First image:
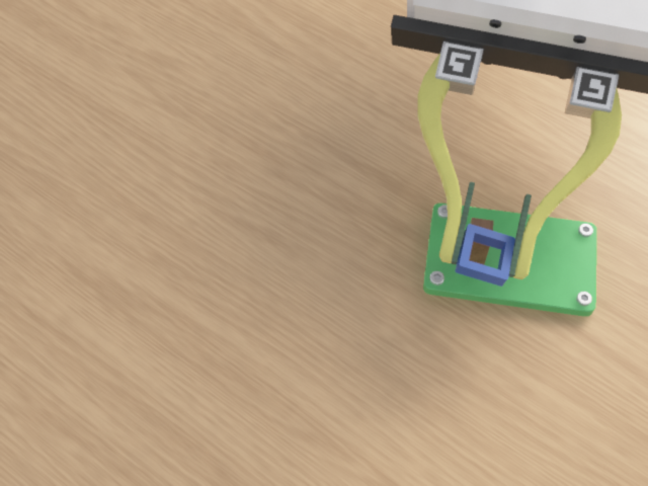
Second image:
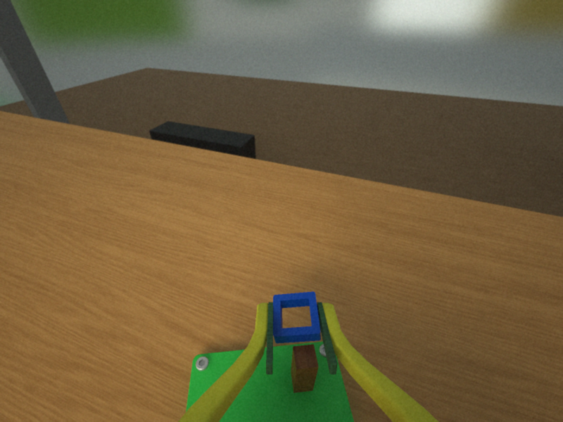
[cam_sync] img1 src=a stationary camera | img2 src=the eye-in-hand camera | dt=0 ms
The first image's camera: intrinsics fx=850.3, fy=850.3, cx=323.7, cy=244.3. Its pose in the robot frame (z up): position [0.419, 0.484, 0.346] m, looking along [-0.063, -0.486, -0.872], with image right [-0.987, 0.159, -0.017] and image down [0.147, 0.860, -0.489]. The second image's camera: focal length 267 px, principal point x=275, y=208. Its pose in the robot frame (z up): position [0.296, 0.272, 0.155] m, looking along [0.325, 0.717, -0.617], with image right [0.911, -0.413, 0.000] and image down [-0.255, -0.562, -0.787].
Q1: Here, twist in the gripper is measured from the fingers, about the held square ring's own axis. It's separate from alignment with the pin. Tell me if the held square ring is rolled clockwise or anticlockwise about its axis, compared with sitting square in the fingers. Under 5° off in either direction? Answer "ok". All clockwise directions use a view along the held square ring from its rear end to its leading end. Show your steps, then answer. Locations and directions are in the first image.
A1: Across its leading end, its midline runs from x=459, y=251 to x=506, y=266
Square in the fingers, that would run from x=459, y=251 to x=506, y=266
So it's rolled about 0°
Answer: ok
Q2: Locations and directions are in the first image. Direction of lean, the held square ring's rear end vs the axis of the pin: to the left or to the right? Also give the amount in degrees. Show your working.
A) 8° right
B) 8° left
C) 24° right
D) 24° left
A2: Leading end at x=482, y=258
10 mm back along its center line: x=490, y=247
If it were straight, that would be at x=486, y=247
The difference has a component of 3.6 px to the right
At about 2.52 px/mm, that's 3.6 / 2.52 = 1.4 mm
Its rear end leans asin(1.4 / 10) = 8° that way, so its leading end points to the left
Answer: A
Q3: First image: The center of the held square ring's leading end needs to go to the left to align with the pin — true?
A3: yes
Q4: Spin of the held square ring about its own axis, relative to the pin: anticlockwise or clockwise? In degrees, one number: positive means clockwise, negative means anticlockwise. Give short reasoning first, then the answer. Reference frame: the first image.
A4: Across its leading end, its midline runs from x=459, y=251 to x=506, y=266
Matched to the pin, that would run from x=458, y=253 to x=506, y=263
So it's rolled about 6° clockwise
Answer: 6
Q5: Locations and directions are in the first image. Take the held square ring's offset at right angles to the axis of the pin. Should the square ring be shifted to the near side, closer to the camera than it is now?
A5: No
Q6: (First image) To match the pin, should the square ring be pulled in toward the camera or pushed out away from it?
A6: Pushed out
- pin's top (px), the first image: x=481, y=228
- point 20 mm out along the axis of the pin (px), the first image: x=489, y=203
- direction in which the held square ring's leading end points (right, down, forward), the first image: [-0.13, 0.46, 0.88]
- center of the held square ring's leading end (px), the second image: x=296, y=320
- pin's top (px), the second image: x=305, y=356
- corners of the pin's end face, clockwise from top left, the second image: x=293, y=346, x=313, y=344, x=318, y=366, x=296, y=369
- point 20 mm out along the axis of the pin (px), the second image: x=309, y=333
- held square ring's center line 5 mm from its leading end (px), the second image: x=295, y=314
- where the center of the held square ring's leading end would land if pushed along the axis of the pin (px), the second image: x=296, y=322
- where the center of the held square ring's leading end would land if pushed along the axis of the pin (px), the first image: x=482, y=260
